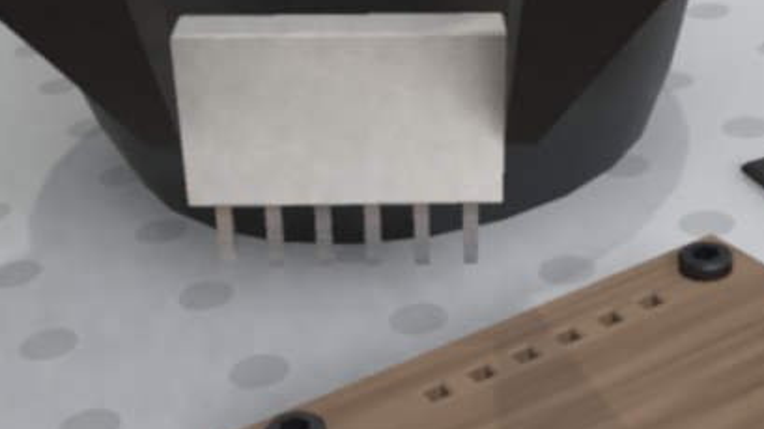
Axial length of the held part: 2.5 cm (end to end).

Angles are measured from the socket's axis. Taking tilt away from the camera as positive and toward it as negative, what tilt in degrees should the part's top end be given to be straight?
-3.0°
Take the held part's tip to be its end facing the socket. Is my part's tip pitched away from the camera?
No.
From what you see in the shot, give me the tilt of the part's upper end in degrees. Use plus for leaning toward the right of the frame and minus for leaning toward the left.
5.4°
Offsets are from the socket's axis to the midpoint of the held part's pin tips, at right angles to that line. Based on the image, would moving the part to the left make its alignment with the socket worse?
Yes
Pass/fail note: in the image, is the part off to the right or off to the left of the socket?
Off to the left
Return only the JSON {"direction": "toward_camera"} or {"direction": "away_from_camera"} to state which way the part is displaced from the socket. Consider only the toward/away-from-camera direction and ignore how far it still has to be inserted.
{"direction": "away_from_camera"}
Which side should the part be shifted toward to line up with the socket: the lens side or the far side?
the lens side
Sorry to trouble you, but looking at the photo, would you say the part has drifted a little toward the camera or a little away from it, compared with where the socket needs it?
away
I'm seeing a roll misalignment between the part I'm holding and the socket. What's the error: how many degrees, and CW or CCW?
30.3° CW
